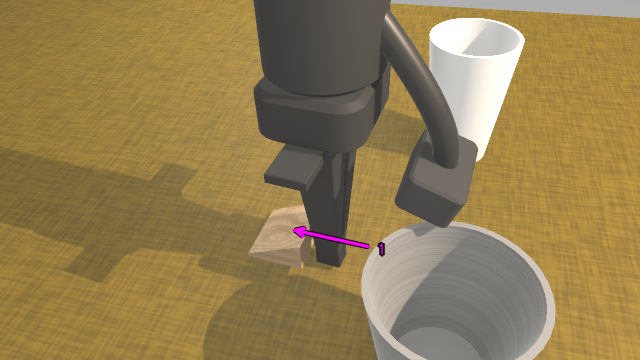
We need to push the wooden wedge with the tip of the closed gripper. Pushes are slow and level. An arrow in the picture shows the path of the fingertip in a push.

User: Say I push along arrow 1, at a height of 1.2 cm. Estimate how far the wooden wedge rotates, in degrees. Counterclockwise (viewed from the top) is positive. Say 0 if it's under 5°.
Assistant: 0
